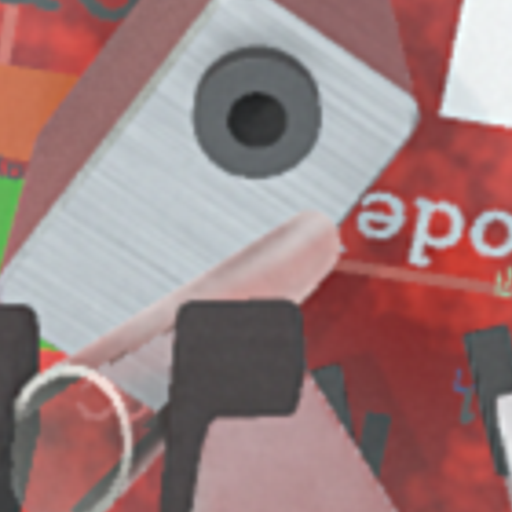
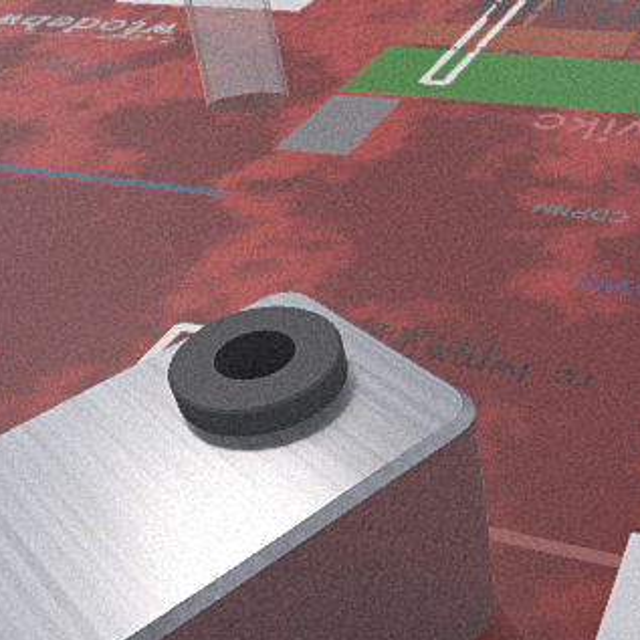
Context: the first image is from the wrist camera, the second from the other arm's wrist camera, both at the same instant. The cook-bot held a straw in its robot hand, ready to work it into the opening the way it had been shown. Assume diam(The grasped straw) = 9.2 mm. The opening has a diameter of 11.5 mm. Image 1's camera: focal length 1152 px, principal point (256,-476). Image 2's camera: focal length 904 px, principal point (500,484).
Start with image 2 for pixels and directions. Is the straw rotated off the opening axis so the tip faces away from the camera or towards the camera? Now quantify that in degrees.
34 degrees towards
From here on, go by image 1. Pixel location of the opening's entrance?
(257,120)
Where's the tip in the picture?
(311,243)
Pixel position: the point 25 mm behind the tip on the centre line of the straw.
(285,265)
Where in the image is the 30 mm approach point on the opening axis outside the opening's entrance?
(260,235)
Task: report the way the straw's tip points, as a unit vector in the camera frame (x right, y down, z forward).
[0.19, 0.43, 0.88]
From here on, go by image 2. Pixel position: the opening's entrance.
(255,354)
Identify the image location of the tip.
(249,104)
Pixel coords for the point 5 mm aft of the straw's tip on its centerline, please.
(239,57)
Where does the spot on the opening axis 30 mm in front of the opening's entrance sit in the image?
(188,147)
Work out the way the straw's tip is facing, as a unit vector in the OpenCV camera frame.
[0.17, 0.97, 0.19]
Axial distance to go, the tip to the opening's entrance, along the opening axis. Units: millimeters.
34.3 mm
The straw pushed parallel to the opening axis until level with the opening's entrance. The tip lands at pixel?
(313,348)
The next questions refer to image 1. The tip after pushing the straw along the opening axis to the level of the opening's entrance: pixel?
(299,110)
